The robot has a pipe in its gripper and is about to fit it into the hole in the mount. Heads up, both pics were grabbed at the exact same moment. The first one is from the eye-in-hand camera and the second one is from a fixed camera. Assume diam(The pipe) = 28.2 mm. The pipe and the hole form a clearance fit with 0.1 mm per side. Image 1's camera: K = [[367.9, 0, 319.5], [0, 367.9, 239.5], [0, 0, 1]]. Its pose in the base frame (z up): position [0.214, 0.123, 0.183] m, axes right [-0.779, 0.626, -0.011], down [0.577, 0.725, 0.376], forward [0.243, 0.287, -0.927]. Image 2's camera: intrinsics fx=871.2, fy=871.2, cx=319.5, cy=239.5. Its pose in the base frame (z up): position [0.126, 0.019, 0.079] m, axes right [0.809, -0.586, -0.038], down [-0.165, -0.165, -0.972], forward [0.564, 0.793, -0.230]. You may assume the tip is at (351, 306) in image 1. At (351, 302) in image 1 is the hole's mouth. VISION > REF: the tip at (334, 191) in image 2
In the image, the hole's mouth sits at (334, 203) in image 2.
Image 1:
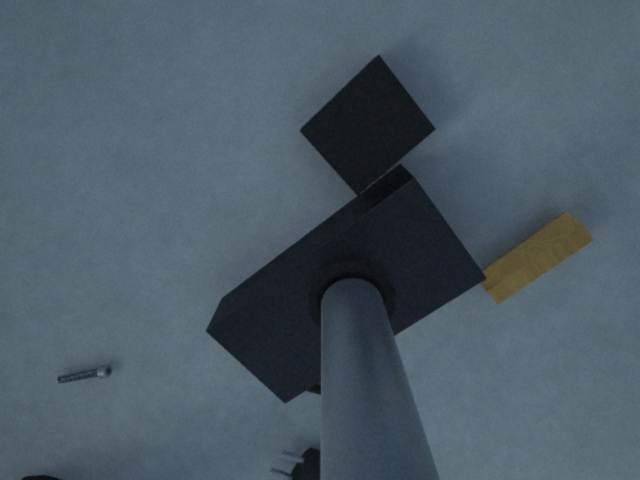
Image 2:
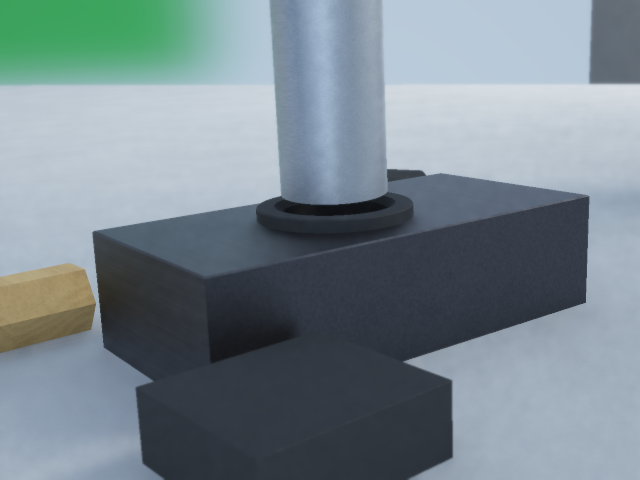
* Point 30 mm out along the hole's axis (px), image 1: (356, 343)
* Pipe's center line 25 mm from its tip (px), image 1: (356, 338)
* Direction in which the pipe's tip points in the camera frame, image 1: [0.00, -0.33, 0.94]
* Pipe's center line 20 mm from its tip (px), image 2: (330, 116)
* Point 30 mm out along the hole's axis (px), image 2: (330, 88)
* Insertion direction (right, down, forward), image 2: [0.04, 0.97, 0.23]
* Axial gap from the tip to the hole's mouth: 3.1 mm
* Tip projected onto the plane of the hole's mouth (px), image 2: (334, 203)
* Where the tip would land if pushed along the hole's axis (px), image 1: (351, 302)
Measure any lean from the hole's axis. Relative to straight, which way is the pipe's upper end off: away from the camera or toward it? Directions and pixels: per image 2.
Its upper end is off toward the camera.
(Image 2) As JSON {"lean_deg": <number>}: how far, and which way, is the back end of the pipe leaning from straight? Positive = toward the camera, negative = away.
{"lean_deg": 3}
